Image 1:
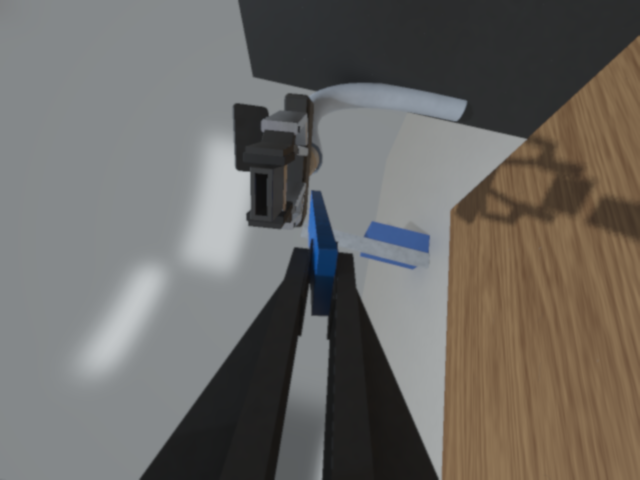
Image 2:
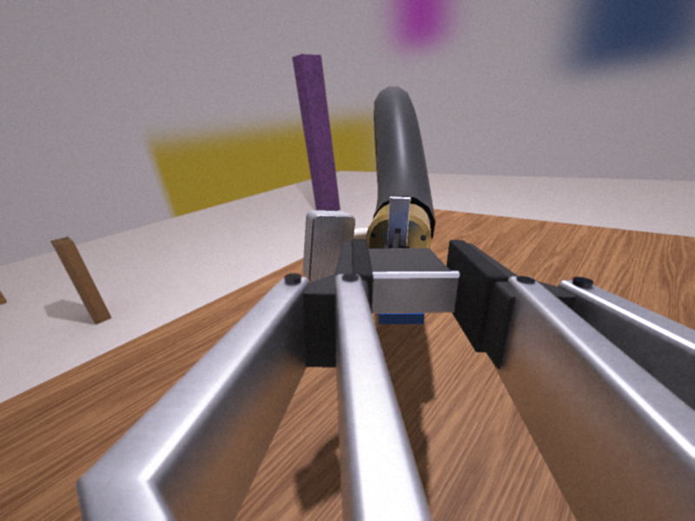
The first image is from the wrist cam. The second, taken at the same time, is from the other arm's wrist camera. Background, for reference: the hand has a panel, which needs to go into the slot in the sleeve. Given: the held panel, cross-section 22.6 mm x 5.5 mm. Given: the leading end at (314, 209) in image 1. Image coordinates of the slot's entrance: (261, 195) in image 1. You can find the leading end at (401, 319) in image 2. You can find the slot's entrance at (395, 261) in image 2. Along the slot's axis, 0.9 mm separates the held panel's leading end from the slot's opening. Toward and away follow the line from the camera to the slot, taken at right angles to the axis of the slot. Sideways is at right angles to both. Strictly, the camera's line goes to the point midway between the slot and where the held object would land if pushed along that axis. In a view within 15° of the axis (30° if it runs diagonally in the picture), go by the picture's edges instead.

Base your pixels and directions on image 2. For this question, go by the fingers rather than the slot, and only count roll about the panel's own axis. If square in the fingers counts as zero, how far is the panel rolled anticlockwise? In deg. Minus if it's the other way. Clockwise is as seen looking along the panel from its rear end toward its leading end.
-0.1

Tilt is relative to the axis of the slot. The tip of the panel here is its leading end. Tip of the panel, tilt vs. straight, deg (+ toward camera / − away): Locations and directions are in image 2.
7.1°

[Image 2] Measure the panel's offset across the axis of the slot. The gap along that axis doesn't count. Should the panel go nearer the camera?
Yes

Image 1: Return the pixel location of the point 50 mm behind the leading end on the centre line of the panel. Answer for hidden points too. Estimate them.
(319, 246)

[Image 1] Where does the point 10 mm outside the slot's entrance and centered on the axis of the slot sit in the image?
(255, 198)

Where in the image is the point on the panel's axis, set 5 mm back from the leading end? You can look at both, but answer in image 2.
(400, 315)

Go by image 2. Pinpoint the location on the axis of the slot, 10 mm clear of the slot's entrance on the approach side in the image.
(392, 254)

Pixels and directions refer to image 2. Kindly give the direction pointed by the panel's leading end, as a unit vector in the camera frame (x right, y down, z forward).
[0.01, 0.23, -0.97]

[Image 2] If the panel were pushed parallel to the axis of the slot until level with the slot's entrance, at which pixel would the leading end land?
(402, 320)

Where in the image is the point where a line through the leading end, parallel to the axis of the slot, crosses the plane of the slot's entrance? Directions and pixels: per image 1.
(314, 209)

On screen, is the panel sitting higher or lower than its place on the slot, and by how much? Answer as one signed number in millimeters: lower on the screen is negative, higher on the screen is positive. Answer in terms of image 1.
-8 mm

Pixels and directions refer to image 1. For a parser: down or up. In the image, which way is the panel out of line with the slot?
down
